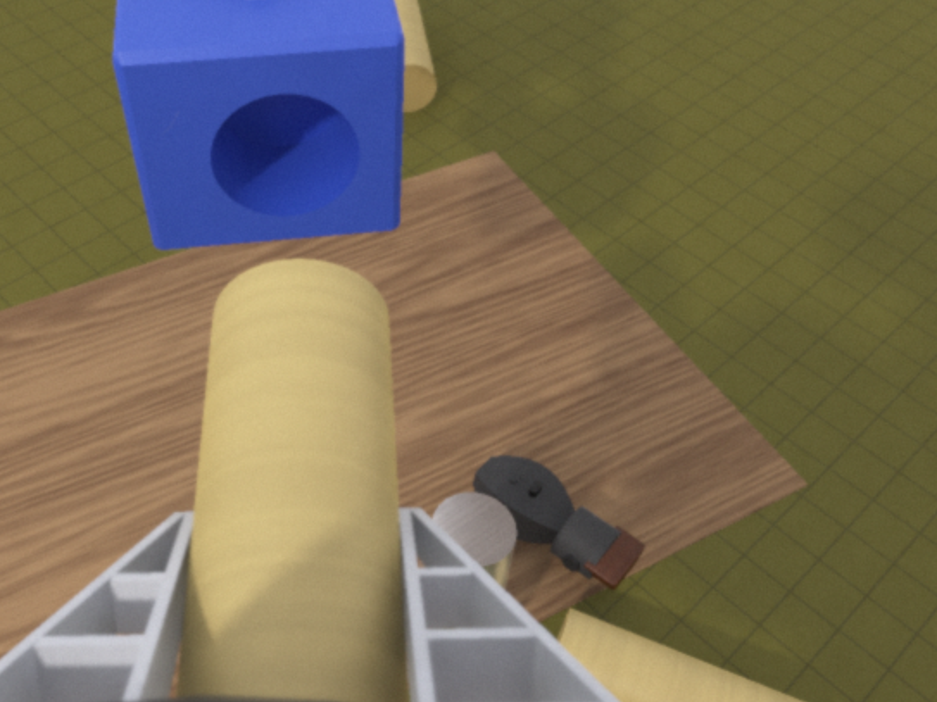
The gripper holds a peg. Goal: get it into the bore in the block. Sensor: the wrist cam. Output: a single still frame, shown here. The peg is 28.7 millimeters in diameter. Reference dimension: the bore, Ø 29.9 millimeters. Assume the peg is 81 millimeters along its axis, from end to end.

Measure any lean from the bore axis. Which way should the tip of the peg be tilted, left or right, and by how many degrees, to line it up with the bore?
Left, 5 degrees
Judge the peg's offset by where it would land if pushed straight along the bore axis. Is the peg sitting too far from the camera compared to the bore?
No
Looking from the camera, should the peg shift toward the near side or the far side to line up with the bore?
Far side
